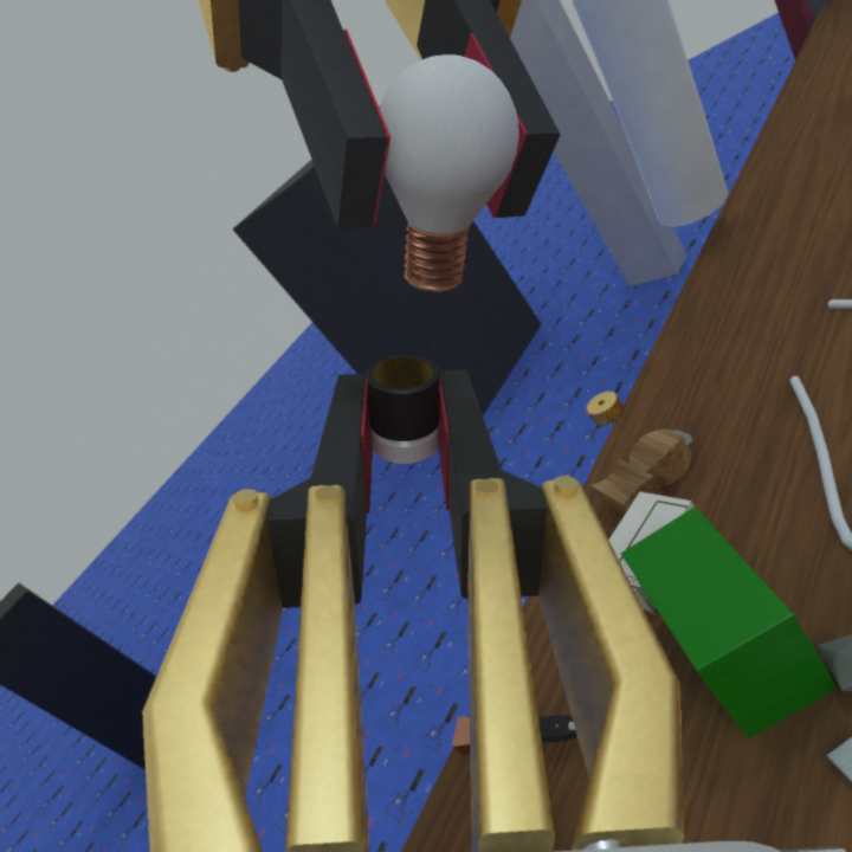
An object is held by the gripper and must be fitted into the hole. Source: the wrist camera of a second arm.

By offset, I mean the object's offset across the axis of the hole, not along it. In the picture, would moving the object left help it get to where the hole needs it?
Yes
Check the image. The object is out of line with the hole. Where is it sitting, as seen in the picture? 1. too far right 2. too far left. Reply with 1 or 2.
1
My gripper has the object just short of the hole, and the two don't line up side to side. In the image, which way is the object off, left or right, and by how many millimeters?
Right, 8 mm
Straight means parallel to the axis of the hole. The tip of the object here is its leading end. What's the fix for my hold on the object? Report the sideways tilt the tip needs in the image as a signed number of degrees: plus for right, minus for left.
5°
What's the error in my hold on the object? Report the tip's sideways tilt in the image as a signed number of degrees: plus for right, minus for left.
-5°
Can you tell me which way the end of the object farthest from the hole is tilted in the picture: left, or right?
Right
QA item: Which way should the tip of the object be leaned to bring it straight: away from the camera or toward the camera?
The tip should be leaned 4° toward the camera.
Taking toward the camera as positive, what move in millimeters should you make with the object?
2 mm
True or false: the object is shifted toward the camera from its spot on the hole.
False
